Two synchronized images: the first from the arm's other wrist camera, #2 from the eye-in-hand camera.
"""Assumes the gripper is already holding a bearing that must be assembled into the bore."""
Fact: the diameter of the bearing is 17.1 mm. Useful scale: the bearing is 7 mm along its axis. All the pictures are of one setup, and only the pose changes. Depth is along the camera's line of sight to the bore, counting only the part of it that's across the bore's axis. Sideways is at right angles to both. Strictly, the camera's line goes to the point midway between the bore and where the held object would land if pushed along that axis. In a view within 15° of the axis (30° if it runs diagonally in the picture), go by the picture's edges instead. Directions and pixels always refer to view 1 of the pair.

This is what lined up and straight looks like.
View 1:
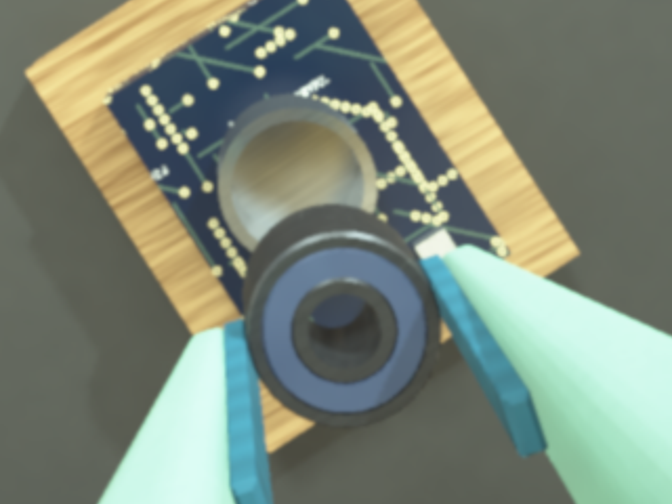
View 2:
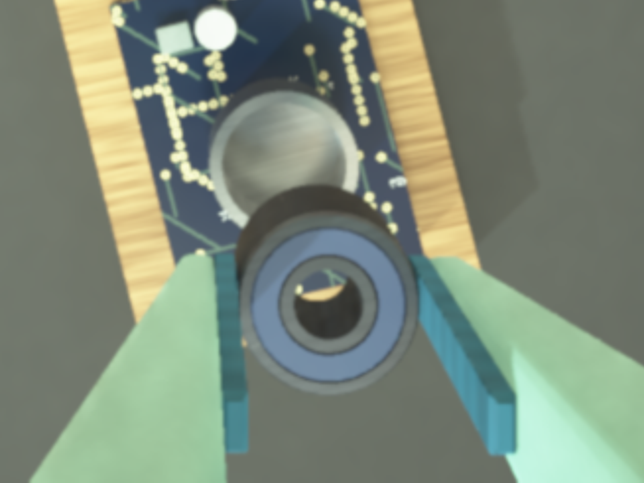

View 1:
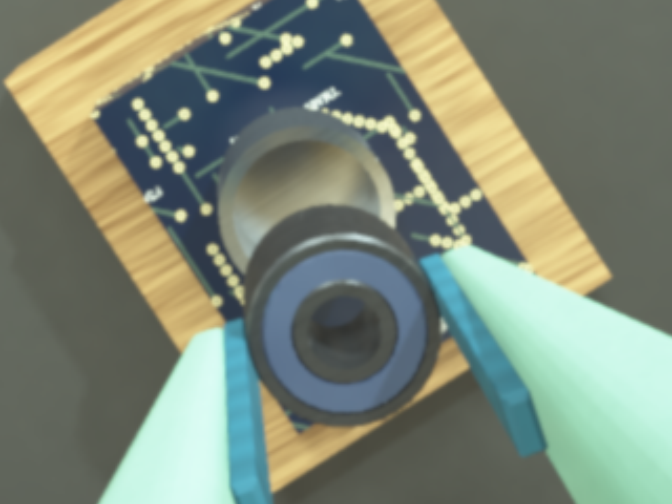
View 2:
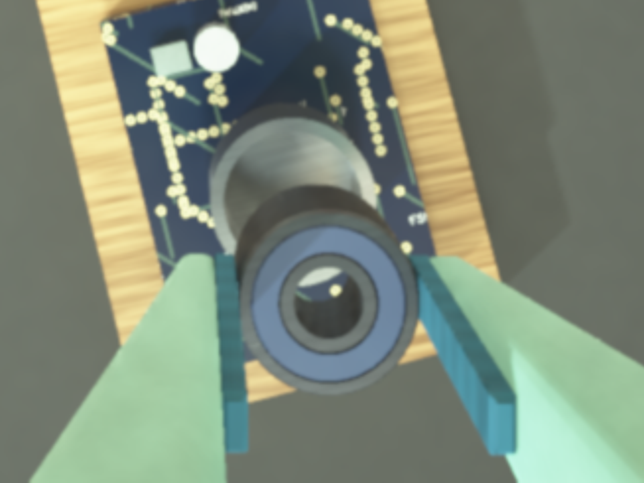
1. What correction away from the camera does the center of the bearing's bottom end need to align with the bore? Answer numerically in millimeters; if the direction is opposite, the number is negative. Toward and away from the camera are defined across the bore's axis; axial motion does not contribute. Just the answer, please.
-0.1
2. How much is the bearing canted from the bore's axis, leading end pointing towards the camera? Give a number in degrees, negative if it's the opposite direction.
0
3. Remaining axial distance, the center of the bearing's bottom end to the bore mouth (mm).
18.1 mm

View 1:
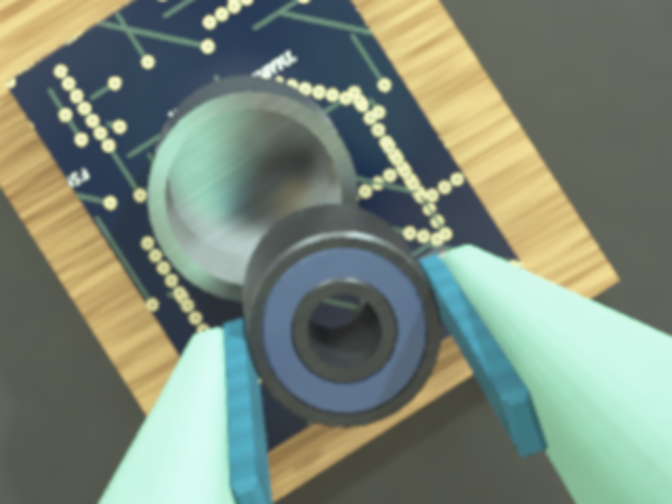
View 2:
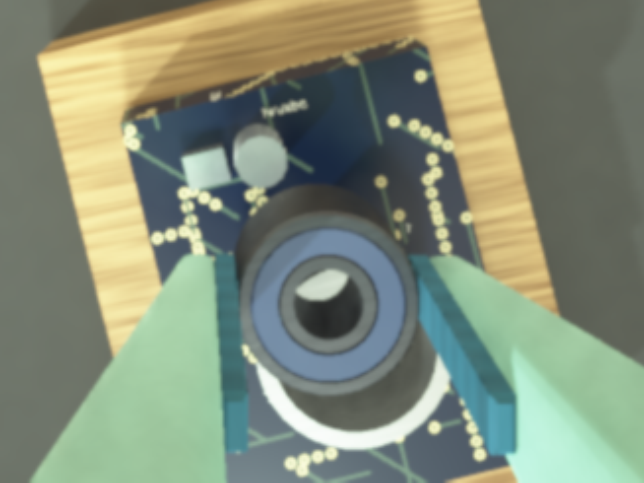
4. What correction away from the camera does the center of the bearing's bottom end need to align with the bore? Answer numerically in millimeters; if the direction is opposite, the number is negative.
-9.6
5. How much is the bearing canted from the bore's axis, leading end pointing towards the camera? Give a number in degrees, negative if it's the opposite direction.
0
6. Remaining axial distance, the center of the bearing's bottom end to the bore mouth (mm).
3.0 mm

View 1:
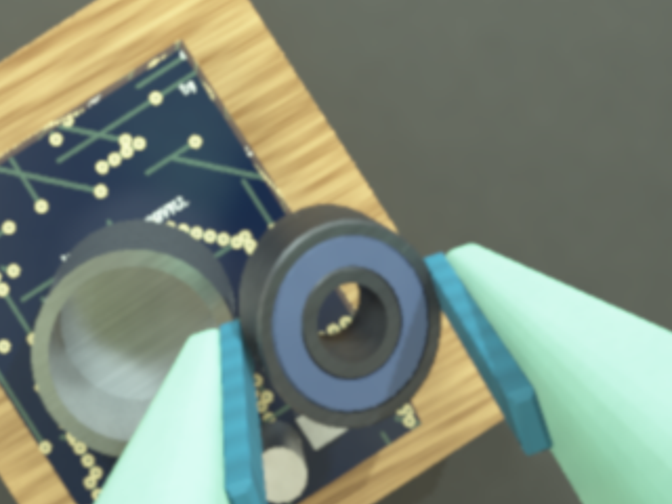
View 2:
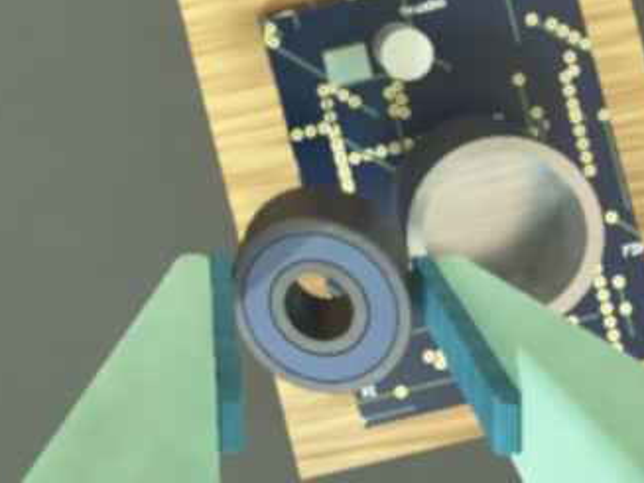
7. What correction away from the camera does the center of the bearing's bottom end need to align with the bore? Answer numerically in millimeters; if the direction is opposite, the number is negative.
6.6
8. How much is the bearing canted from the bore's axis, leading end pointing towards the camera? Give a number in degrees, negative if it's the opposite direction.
-8
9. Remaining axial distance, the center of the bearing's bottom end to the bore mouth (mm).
4.3 mm

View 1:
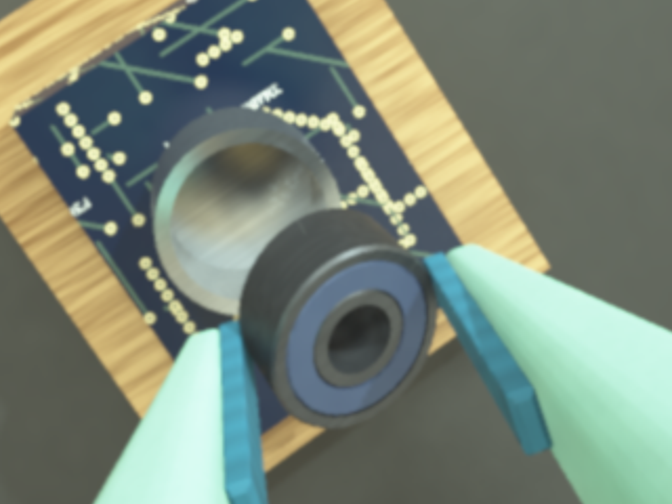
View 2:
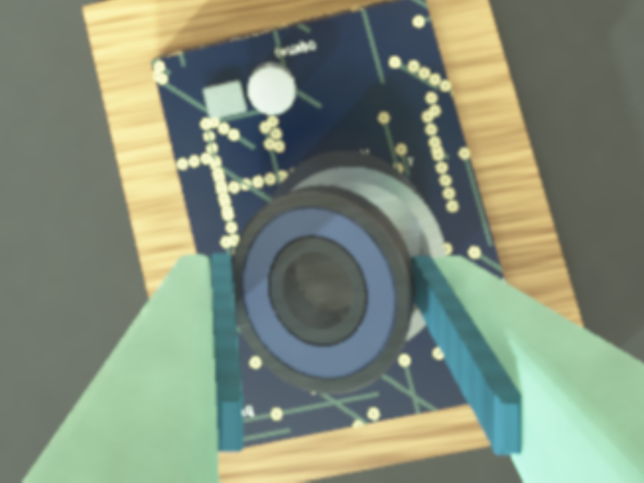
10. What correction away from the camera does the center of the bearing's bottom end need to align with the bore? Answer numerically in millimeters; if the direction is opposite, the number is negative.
-3.4
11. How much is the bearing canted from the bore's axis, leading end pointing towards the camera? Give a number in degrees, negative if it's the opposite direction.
12
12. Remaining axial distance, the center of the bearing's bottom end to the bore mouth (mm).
12.3 mm

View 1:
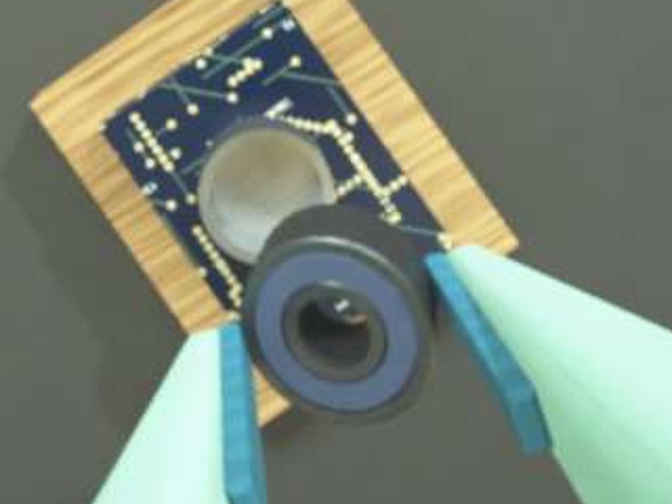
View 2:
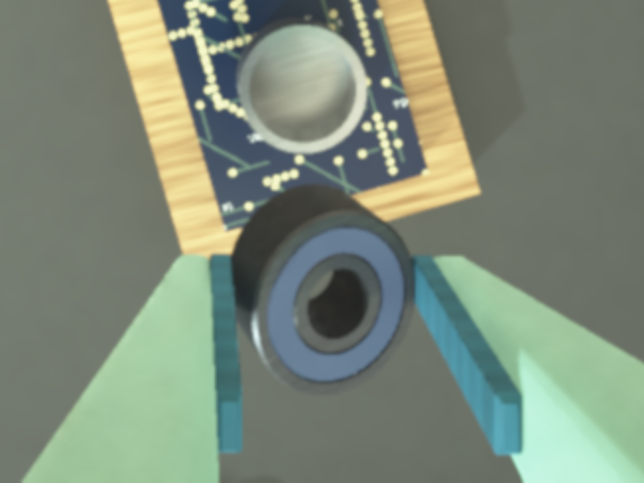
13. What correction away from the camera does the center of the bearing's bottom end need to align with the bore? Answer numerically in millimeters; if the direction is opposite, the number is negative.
6.4
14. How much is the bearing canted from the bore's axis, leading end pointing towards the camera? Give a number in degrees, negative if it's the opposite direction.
1
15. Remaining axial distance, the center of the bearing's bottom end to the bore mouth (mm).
46.2 mm
